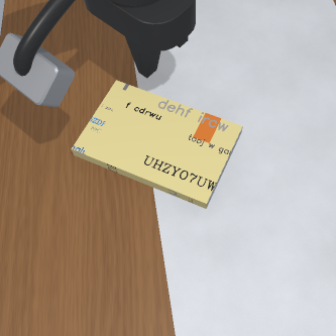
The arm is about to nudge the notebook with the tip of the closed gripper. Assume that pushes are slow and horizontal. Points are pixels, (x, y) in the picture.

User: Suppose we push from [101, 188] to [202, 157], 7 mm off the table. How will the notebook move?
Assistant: It slides, and turns counterclockwise by about 30° (seen from above).
